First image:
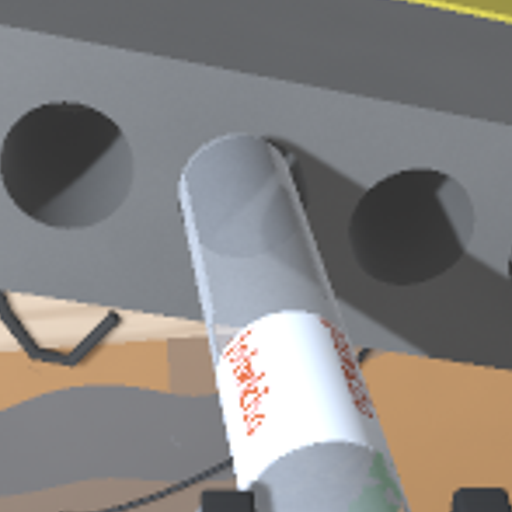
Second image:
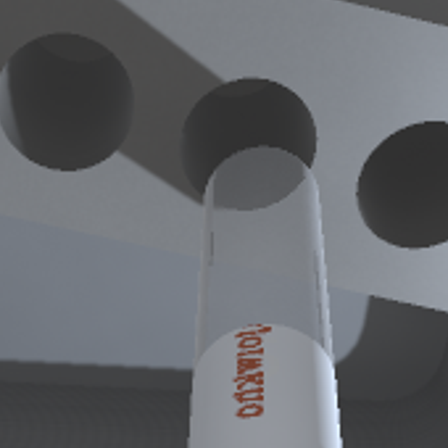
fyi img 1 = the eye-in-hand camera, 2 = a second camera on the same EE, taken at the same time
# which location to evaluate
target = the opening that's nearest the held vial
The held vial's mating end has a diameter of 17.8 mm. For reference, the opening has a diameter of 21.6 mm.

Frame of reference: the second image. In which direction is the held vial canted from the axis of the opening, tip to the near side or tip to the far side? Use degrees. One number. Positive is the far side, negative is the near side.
1
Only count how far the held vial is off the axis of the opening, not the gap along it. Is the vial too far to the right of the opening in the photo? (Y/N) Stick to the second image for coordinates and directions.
Y
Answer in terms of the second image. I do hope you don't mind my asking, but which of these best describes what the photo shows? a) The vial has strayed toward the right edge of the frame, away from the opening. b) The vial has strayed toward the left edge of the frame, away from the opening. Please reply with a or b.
a
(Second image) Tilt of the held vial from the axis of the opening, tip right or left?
right
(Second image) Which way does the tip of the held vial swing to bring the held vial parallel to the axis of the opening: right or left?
left
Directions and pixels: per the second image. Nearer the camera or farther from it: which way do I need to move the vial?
Nearer the camera.
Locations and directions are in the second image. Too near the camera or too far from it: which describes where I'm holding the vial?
Too far from it.
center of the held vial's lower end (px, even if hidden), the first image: (234, 185)
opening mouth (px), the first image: (243, 199)
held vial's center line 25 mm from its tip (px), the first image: (256, 264)
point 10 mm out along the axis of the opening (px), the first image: (249, 227)
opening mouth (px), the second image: (247, 146)
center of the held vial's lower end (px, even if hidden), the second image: (261, 199)
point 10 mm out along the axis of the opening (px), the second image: (251, 174)
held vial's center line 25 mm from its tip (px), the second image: (262, 277)
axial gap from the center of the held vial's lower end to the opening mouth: 6.6 mm
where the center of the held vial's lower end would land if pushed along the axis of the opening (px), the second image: (258, 180)
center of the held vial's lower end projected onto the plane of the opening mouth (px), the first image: (231, 167)
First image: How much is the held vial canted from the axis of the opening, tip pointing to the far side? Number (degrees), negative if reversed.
-1
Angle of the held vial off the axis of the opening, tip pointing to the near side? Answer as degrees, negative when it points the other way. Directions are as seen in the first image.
1
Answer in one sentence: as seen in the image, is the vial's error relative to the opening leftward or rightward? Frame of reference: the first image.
Its error is leftward.
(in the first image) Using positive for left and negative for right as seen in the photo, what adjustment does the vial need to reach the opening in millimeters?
-1.1 mm
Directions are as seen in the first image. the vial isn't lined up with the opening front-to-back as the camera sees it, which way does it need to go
back, away from the camera
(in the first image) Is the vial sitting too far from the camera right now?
No
